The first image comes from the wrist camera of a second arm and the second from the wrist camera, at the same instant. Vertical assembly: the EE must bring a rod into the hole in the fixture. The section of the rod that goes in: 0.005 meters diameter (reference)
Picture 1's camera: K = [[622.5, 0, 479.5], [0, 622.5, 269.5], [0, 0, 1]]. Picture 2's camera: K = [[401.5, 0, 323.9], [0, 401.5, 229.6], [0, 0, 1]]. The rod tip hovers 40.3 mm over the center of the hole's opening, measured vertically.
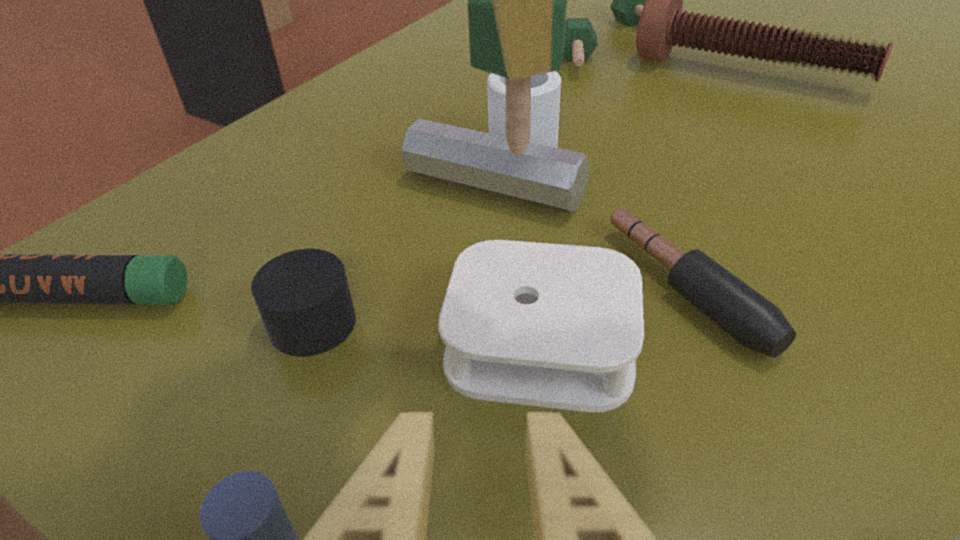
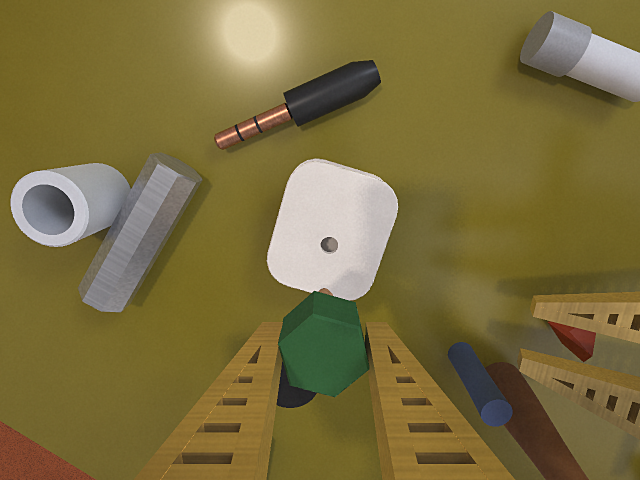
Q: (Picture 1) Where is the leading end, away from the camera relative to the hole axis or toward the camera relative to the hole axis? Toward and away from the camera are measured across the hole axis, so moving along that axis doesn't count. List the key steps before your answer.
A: Picture 1: leading end at [517, 150], hole at [526, 295]
Picture 2: leading end at [324, 293], hole at [329, 245]
Let g be the gap along the axis, d the offset away from picture 1's camera, and s the offset to the right in picture 1
s ≈ -2.3 mm
In picture 1 it looks 29.9 mm out along the axis: 0.72 g + 0.7 d + 0.01 s = 29.9
In picture 2 it looks -1.9 mm across the axis (right is positive): -0.97 d + 0.23 s = -1.9
Solving: g = 40.2 mm, d = 1.4 mm
Answer: away
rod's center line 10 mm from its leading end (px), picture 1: [518, 105]
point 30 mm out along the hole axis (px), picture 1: [528, 195]
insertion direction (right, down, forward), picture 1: [0.04, 0.74, 0.67]
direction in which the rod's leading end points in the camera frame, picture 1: [0.04, 0.74, 0.67]
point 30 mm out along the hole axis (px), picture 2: [330, 273]
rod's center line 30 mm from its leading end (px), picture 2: [324, 353]
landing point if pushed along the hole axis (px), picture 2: [324, 250]
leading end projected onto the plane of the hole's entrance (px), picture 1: [517, 291]

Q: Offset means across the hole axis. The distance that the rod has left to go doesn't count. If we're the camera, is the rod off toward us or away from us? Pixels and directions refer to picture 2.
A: away from us

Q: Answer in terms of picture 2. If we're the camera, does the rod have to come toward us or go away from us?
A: toward us
